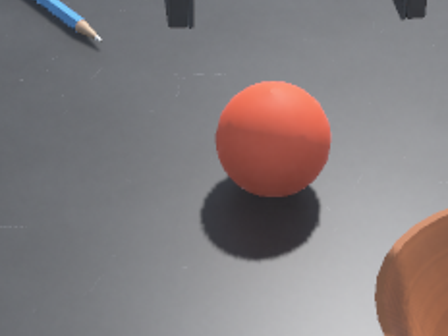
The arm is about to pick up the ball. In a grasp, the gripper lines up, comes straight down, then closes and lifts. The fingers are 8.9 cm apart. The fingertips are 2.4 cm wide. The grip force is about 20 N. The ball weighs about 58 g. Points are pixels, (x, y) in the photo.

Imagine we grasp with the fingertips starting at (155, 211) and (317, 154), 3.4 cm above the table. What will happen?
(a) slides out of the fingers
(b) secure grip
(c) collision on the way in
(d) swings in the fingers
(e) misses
c
